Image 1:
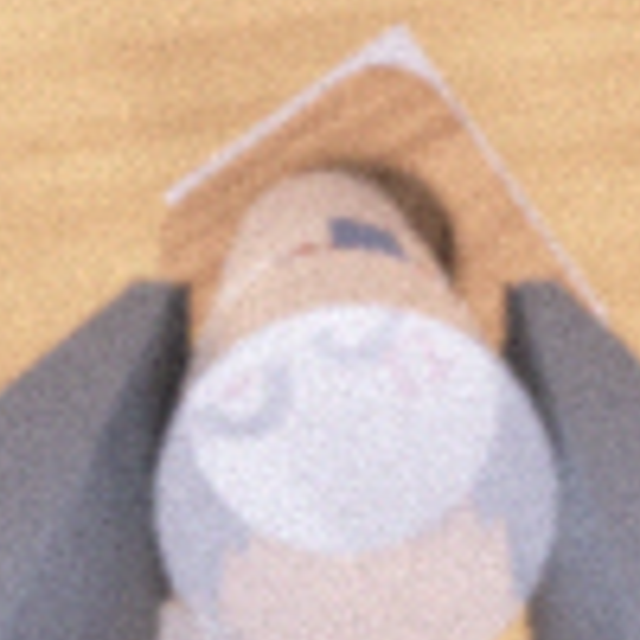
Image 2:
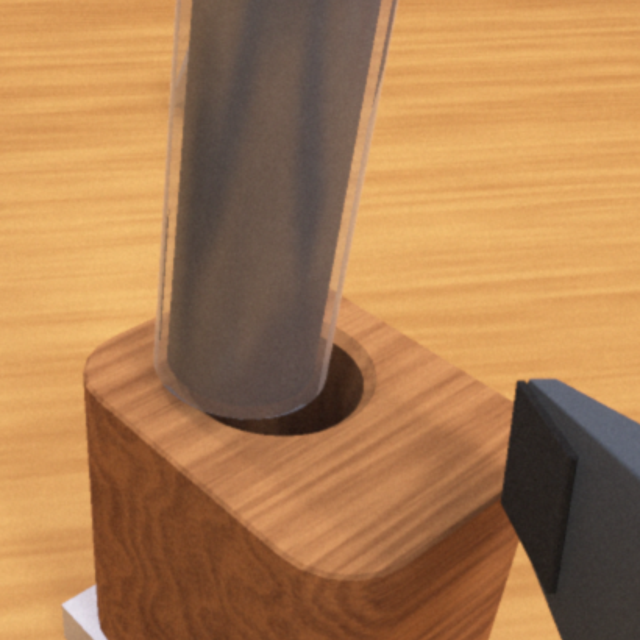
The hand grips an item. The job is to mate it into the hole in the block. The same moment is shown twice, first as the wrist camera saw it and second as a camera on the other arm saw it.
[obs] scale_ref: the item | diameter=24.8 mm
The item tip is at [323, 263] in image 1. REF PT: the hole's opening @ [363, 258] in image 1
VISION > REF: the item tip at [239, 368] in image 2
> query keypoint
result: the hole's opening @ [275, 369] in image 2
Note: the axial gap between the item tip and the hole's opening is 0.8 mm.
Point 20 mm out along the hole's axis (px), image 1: [361, 279]
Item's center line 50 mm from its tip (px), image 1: [332, 324]
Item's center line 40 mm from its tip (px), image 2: [272, 104]
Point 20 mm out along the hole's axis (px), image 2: [285, 250]
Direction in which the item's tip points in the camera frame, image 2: [-0.08, 0.77, 0.63]
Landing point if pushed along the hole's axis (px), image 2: [239, 372]
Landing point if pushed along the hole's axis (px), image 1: [323, 263]
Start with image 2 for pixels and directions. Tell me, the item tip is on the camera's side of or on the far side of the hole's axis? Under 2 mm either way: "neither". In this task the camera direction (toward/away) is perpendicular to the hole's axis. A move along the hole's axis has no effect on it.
neither
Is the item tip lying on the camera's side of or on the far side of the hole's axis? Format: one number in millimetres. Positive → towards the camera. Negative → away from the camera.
+1
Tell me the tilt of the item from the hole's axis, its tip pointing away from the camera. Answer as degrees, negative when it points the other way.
-0.7
